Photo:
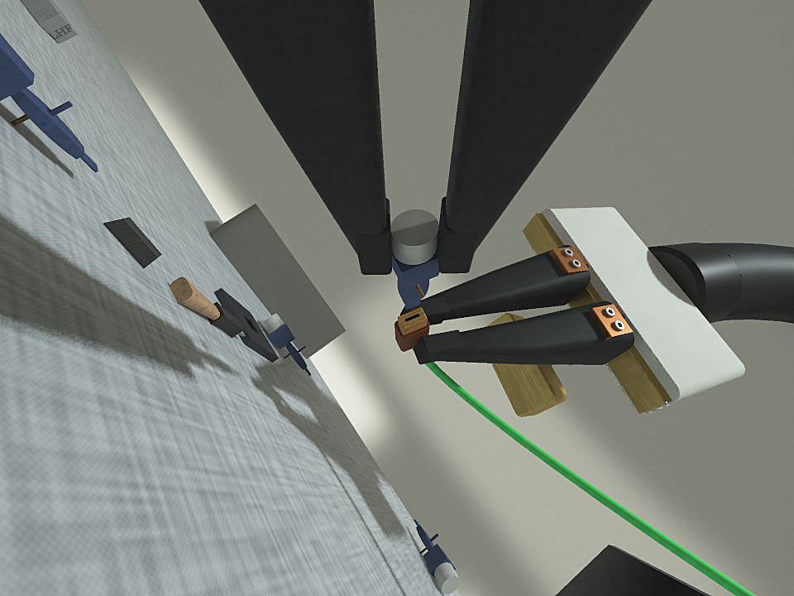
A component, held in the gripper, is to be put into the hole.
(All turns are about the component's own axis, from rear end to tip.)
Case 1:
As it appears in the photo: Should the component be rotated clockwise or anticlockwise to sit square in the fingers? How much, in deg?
23 degrees clockwise
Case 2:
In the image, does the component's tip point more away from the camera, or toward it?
Away
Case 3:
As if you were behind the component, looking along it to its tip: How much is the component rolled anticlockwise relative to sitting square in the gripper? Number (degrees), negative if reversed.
23
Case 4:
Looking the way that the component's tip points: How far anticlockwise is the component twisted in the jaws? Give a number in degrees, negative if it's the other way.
23
